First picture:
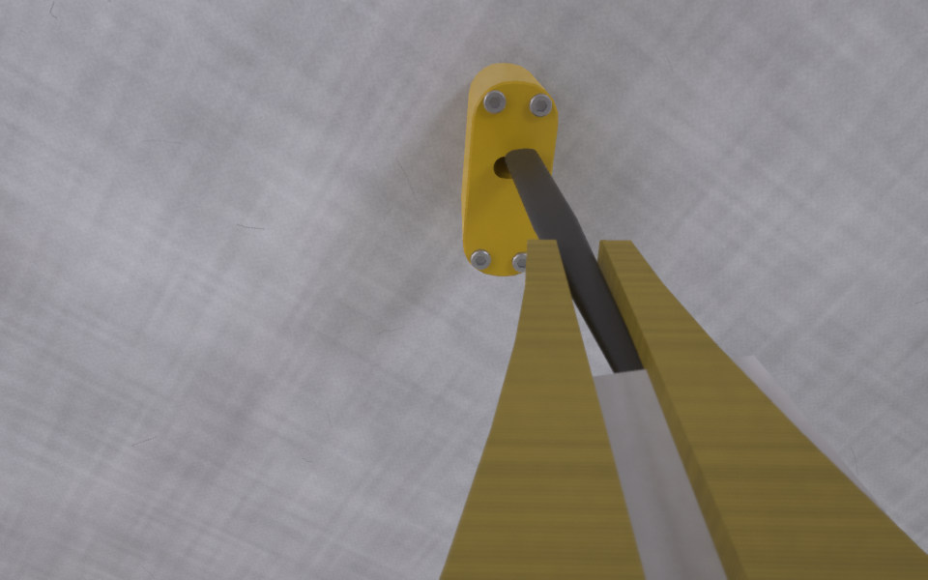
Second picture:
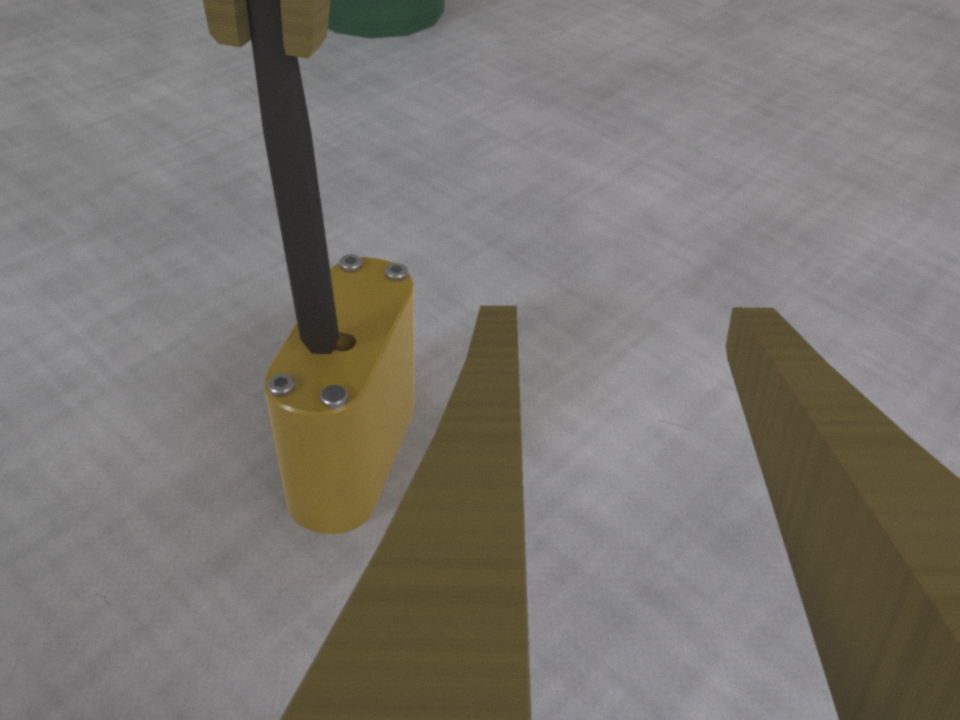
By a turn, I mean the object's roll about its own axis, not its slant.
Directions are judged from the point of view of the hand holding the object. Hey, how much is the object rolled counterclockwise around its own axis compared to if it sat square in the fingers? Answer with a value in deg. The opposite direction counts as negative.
6.5
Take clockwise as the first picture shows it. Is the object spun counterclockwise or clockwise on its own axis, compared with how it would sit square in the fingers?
Counterclockwise
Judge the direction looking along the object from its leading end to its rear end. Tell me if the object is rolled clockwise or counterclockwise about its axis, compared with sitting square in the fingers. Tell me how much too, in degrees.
Clockwise, 6.5°
